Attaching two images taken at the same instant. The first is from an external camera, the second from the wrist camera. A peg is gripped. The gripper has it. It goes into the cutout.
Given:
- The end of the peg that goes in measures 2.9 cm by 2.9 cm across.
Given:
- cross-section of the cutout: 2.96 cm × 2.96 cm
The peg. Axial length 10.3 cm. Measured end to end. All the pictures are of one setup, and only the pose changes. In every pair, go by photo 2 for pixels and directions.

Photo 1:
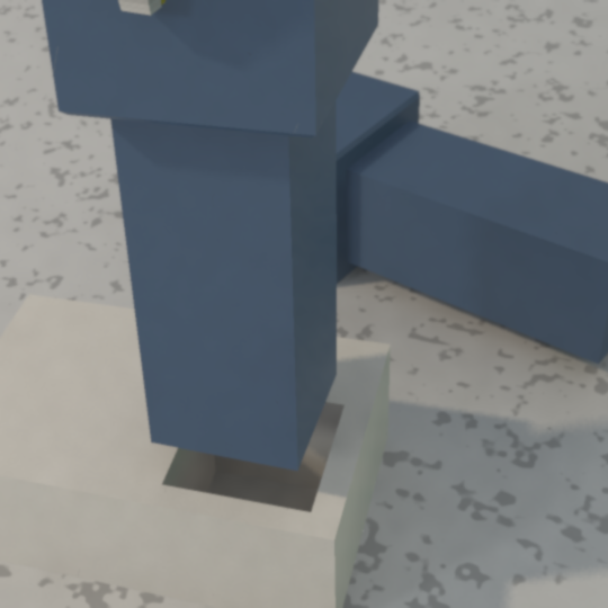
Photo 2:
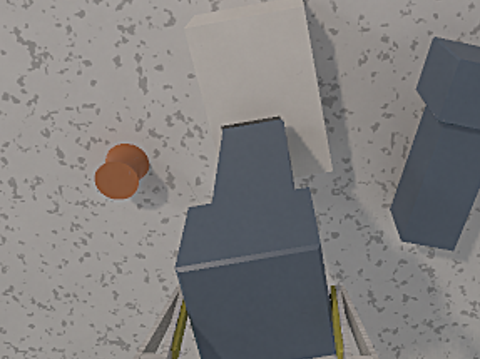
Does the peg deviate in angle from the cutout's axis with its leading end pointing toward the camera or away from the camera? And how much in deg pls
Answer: Away, 1°

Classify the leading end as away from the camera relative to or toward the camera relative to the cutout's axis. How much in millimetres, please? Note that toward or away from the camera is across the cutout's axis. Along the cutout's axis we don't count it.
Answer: Toward, 2 mm

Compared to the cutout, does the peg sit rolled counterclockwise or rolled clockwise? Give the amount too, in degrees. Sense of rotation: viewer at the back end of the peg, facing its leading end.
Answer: Clockwise, 2°

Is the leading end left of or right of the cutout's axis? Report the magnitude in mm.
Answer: Right, 1 mm

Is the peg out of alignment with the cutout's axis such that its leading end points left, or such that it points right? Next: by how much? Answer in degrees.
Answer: Left, 3°
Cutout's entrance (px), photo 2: [256, 147]
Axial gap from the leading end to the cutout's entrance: 8 mm

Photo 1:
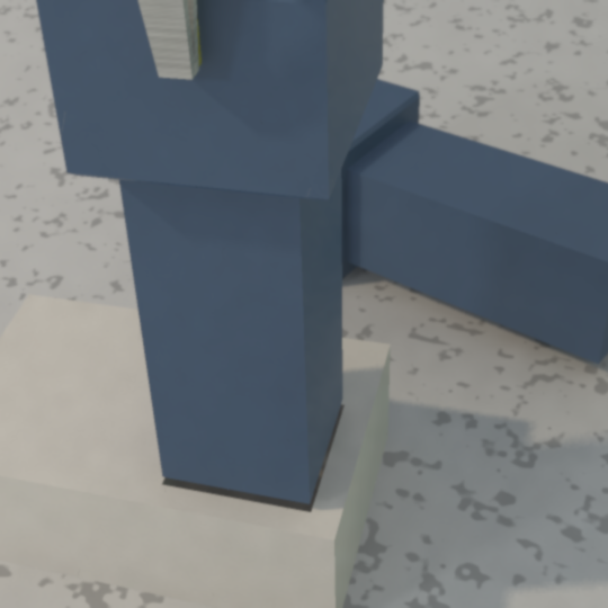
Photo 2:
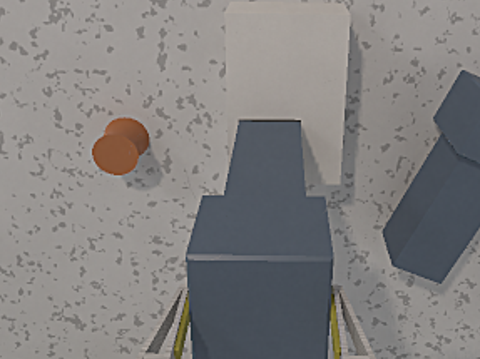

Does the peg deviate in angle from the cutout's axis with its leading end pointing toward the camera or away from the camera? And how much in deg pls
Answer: 0°

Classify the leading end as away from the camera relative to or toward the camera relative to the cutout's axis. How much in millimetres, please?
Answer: 0 mm

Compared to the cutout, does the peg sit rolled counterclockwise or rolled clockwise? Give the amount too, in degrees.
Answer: 0°

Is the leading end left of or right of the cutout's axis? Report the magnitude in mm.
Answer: 0 mm

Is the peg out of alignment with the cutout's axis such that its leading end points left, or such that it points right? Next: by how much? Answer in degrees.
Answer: 0°
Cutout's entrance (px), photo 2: [269, 147]
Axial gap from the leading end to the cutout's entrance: 2 mm

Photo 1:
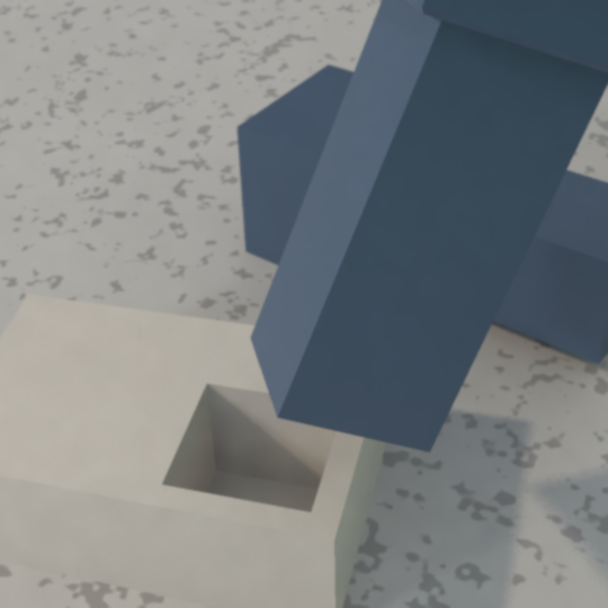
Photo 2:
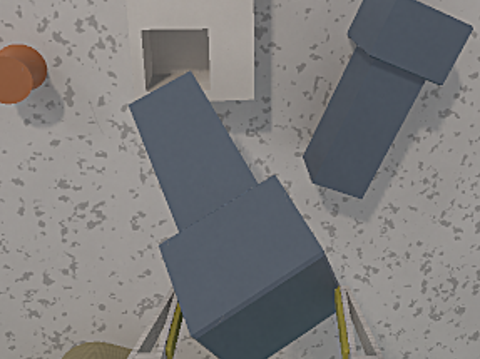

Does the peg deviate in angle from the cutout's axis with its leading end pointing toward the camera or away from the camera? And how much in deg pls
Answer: Toward, 13°

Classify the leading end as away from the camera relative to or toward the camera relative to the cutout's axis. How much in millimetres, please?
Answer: Away, 16 mm

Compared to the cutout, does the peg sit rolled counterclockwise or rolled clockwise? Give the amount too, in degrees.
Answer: Counterclockwise, 23°

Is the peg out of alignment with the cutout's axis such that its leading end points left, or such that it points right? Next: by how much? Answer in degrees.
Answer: Left, 24°
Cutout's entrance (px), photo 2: [176, 60]
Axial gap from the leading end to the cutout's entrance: 18 mm
